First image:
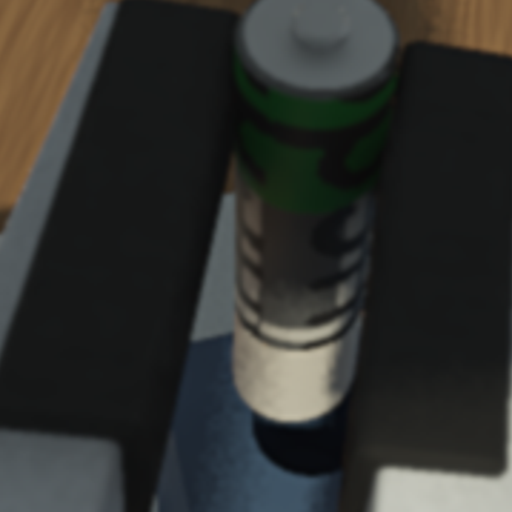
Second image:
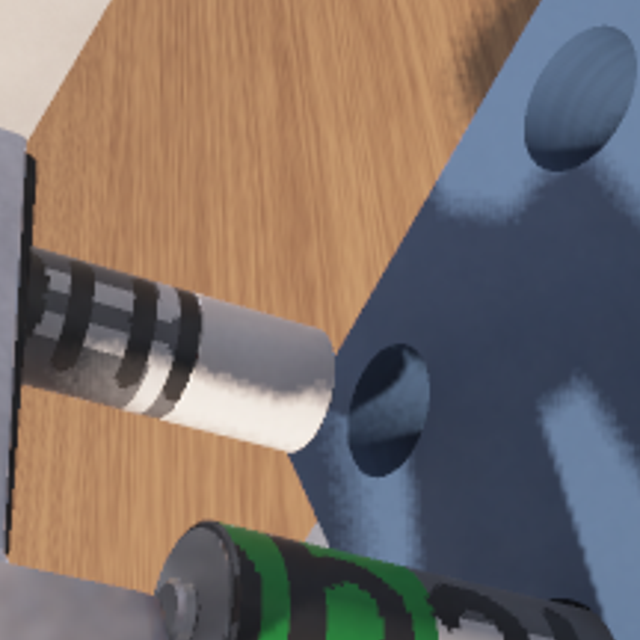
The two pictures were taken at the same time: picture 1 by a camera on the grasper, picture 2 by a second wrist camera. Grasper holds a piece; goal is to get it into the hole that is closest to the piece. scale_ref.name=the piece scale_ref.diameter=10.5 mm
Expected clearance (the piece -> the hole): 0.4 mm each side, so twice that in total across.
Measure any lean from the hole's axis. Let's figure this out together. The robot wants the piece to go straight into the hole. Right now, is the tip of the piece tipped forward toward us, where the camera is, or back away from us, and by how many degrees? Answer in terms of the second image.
Forward toward us, 2 degrees.
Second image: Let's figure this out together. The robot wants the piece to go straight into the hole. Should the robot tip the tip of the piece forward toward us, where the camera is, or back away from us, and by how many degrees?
Back away from us, 2 degrees.
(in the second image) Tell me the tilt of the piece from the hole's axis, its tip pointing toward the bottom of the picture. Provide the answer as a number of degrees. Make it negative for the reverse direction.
-1
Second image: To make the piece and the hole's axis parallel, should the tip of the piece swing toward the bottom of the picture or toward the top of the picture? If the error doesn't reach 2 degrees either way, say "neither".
neither
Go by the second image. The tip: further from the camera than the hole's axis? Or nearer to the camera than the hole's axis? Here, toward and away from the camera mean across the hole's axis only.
further
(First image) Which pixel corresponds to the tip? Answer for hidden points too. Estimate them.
x=293, y=368
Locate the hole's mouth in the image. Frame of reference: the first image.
x=313, y=418
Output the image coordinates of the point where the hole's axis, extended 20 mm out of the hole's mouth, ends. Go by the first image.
x=333, y=308
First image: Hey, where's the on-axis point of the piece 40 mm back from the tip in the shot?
x=316, y=74
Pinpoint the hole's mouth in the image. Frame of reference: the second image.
x=386, y=409
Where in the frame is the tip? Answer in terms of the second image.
x=305, y=390
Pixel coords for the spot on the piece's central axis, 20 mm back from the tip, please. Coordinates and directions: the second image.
x=82, y=329
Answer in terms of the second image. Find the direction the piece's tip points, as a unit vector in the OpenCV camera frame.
[0.92, 0.28, 0.29]
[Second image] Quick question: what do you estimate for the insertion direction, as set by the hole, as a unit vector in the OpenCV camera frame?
[0.90, 0.29, 0.32]
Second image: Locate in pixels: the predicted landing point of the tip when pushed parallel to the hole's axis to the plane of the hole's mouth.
x=366, y=407
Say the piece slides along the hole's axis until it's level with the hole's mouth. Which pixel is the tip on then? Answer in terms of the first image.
x=289, y=399
